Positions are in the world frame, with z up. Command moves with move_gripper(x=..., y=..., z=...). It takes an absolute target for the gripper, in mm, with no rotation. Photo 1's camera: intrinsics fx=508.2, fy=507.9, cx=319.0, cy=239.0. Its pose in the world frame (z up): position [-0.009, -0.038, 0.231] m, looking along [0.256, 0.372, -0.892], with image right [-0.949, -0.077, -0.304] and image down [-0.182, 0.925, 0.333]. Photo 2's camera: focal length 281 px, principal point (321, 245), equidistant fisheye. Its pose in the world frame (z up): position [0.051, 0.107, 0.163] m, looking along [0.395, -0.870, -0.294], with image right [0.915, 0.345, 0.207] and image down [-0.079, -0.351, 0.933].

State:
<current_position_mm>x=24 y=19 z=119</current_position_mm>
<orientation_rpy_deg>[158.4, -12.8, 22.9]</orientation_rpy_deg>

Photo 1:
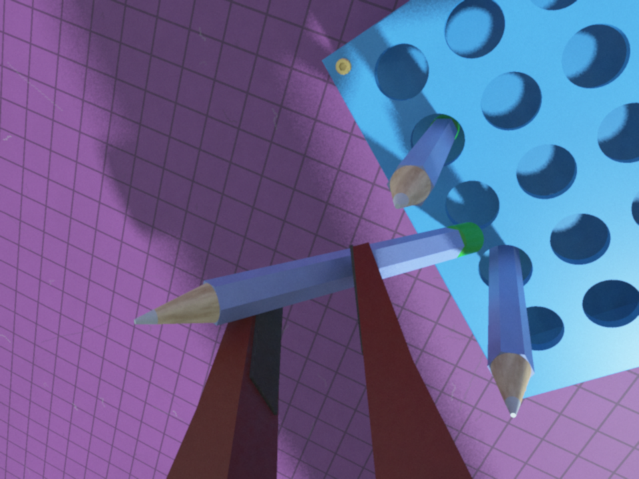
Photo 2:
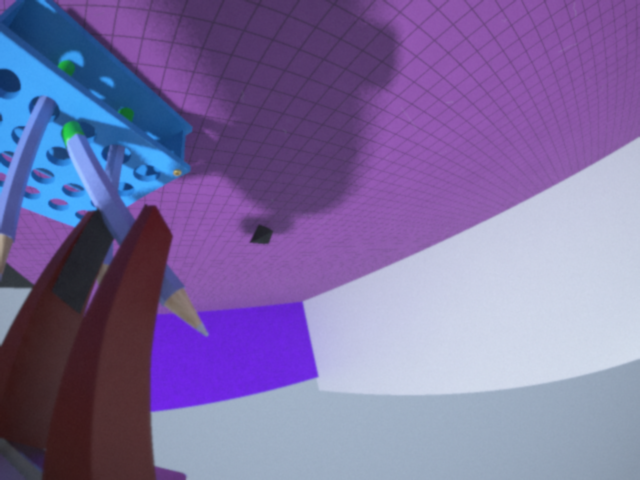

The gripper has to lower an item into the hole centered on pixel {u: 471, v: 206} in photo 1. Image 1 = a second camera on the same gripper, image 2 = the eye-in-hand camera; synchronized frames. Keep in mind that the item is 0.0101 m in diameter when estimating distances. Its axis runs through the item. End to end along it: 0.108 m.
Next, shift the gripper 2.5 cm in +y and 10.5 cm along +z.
move_gripper(x=24, y=44, z=224)
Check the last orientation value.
[158.4, -12.8, 22.9]
